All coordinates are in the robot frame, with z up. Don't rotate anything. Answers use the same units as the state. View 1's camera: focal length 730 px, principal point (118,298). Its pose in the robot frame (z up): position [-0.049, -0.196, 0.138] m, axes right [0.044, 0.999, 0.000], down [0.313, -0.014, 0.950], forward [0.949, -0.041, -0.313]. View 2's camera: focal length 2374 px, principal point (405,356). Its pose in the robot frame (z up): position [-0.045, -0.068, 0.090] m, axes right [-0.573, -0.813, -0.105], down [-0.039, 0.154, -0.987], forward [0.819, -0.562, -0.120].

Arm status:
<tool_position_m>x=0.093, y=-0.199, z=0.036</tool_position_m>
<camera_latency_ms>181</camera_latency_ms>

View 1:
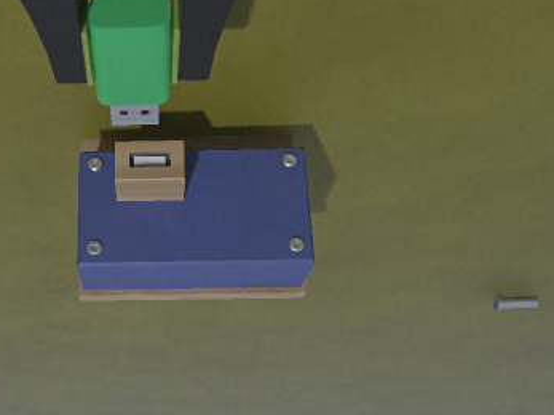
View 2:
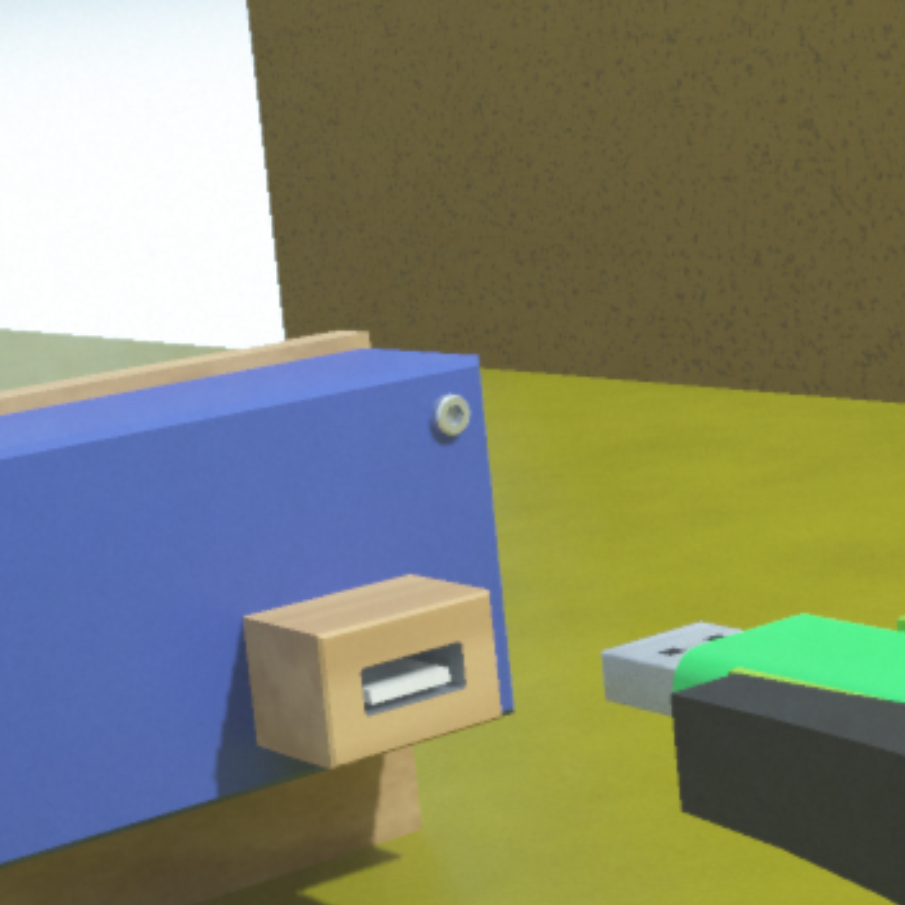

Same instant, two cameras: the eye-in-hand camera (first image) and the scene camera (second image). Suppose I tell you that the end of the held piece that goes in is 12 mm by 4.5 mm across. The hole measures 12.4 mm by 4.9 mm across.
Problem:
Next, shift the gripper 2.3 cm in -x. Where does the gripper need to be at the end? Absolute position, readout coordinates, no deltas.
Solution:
x=0.070, y=-0.199, z=0.036

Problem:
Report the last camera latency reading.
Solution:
181 ms

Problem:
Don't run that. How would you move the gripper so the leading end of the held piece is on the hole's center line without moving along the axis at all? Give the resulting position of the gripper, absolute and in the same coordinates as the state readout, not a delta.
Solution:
x=0.093, y=-0.195, z=0.030
